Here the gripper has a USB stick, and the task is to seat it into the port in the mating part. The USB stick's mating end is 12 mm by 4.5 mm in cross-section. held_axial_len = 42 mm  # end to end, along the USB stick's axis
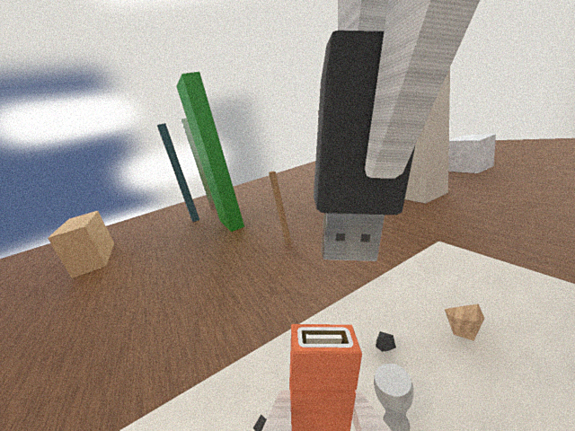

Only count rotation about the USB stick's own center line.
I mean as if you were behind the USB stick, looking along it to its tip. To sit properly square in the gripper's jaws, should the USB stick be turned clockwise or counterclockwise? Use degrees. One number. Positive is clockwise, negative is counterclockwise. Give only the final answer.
-8
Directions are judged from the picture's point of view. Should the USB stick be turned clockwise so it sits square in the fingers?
No
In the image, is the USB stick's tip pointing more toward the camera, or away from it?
Away
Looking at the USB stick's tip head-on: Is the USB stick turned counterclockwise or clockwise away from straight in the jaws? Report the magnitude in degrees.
8° counterclockwise
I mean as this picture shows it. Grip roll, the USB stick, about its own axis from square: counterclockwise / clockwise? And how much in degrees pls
8° clockwise
